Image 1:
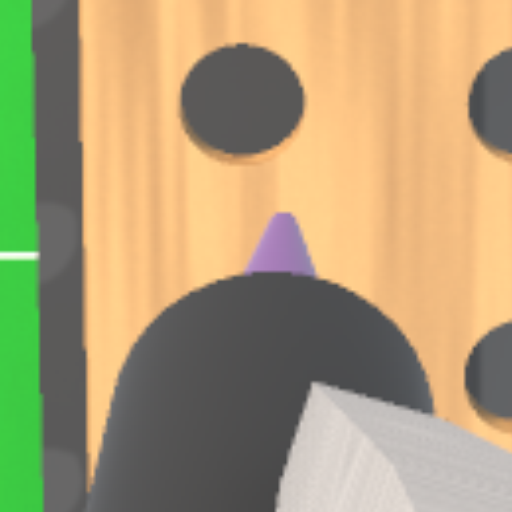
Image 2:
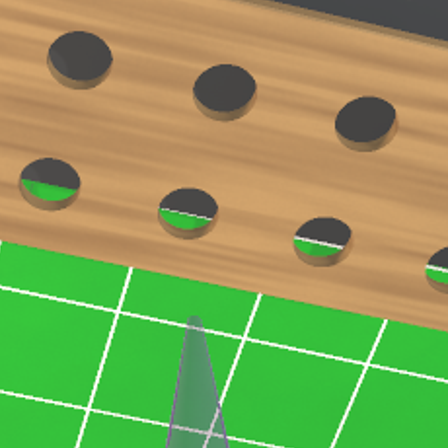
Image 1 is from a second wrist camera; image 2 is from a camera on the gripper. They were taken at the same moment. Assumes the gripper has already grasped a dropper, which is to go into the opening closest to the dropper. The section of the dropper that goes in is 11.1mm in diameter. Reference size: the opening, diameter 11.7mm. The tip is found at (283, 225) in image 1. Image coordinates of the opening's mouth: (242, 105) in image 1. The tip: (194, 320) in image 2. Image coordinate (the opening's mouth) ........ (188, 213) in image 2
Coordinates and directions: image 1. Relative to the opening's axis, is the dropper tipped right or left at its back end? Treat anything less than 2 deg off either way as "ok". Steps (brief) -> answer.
Tip at (283, 225)
30 mm back along its center line: (275, 377)
If it were straight, that would be at (275, 377)
The difference has a component of 0.0 px right
At about 15.8 px/mm, that's 0.0 / 15.8 = 0.0 mm
Its back end leans asin(0.0 / 30) = 0° that way
Final answer: ok
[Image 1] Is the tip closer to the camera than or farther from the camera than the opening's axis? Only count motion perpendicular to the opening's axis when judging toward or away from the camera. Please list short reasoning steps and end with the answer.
Image 1: tip at (283, 225), opening at (242, 105)
Image 2: tip at (194, 320), opening at (188, 213)
Let g be the gap along the axis, d the offset away from image 1's camera, and s the offset to the right in image 1
s ≈ 4.4 mm
In image 1 it looks 8.7 mm out along the axis: 0.27 g + 0.96 d - 0.04 s = 8.7
In image 2 it looks 16.8 mm out along the axis: 0.56 g + 0.29 d - 0.77 s = 16.8
Solving: g = 36.6 mm, d = -1.0 mm
Final answer: Closer
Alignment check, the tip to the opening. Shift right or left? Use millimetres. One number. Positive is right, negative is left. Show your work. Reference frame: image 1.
Tip at (283, 225), opening at (242, 105)
Gap along the axis ≈ 36.3 mm
Pushed straight in, it lands at (290, 100)
Its miss has a component of 47.5 px right
Scale that way ≈ 10.83 px/mm
Offset = 47.5 / 10.83 = 4.4 mm
Final answer: -4.4
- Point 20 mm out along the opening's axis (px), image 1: (233, 169)
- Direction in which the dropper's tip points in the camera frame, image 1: [-0.02, -0.19, 0.98]
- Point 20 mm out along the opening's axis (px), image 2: (189, 279)
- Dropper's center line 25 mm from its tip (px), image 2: (197, 438)
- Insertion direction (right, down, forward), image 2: [0.00, -0.42, 0.91]
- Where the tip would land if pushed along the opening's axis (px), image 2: (191, 194)
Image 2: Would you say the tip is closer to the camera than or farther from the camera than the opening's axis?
Closer
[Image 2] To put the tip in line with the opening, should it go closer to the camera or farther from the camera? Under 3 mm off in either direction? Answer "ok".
Farther
